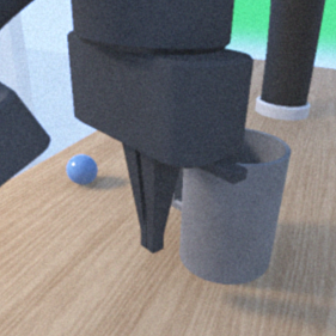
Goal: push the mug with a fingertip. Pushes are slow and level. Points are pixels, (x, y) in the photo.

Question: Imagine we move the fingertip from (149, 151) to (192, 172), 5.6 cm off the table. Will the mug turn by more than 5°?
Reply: No.

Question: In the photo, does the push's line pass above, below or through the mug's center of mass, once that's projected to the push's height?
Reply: Through it

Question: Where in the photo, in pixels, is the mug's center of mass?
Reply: (223, 206)
